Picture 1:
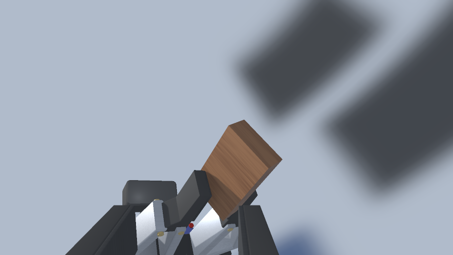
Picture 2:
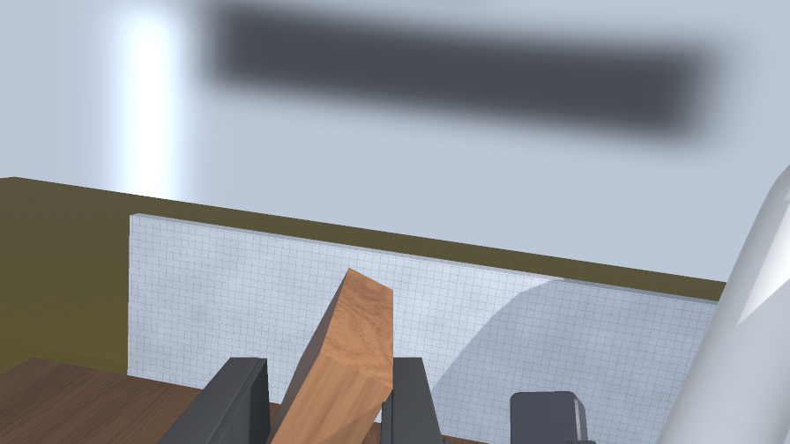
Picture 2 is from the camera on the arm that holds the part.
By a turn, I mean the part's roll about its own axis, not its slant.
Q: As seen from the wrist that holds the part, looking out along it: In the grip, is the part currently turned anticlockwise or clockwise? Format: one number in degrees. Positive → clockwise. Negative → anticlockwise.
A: +28
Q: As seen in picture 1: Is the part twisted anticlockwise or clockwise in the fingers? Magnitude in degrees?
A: 28° anticlockwise
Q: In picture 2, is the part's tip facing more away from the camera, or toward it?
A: Away
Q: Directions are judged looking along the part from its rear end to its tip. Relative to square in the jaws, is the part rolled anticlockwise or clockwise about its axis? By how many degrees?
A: 28° clockwise
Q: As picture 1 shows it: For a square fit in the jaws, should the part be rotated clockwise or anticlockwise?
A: Clockwise
